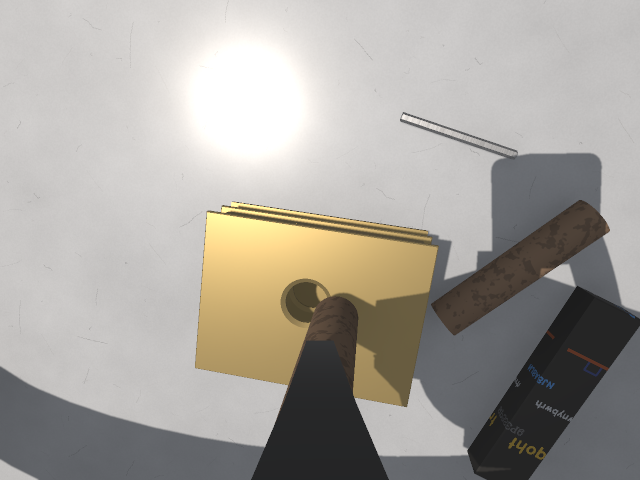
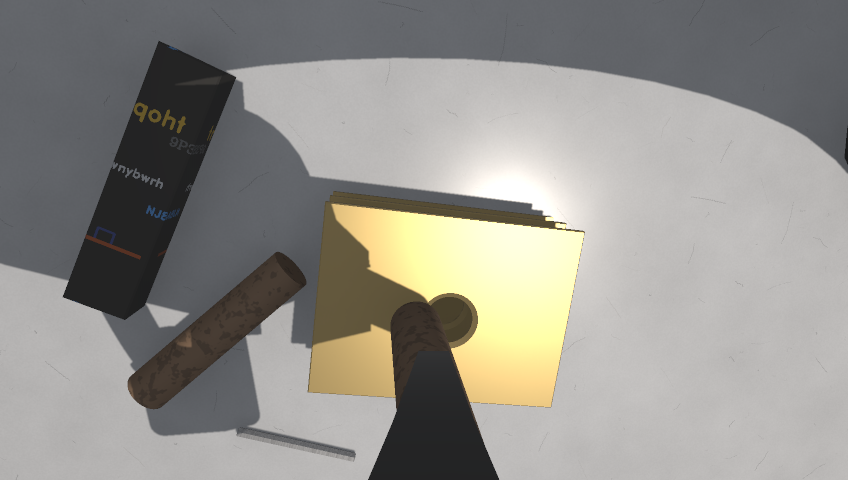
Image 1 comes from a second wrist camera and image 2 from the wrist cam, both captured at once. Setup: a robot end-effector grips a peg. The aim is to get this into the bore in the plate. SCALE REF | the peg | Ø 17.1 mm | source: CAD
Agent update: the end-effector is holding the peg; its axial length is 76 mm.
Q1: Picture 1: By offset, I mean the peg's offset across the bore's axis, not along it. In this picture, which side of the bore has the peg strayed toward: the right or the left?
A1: It has strayed toward the right.
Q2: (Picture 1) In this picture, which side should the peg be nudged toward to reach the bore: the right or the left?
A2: It should be nudged toward the left.
